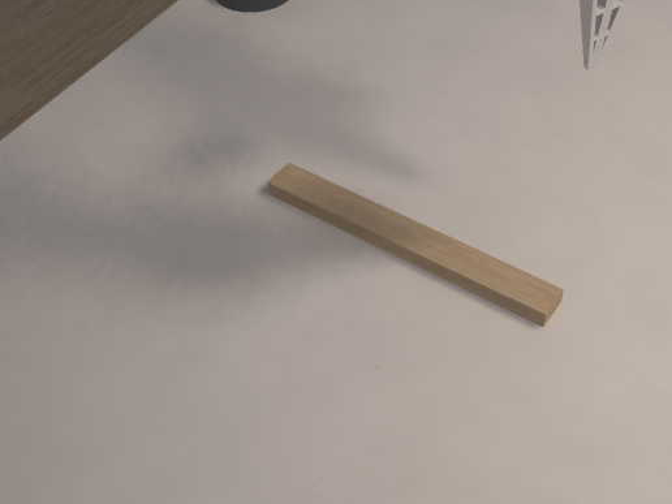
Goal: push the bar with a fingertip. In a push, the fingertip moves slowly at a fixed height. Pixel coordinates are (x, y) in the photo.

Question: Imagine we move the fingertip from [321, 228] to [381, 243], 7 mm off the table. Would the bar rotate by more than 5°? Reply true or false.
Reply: false
